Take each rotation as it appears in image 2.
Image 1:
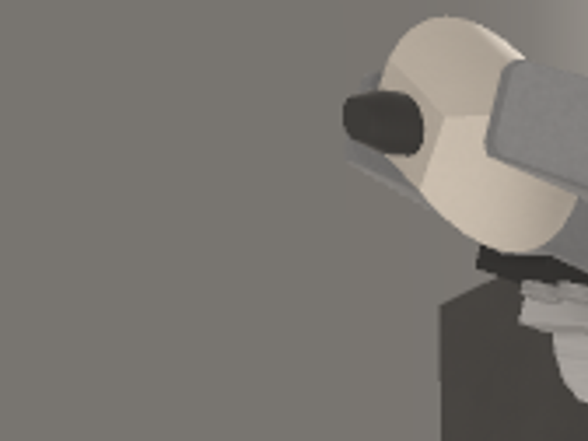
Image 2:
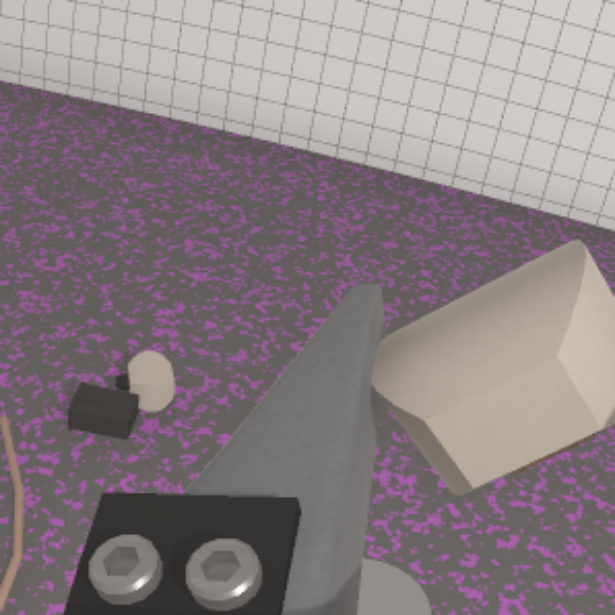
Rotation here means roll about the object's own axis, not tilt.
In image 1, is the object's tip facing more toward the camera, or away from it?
Toward
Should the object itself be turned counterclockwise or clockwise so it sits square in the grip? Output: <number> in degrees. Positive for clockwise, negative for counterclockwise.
29
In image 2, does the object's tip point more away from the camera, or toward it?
Away
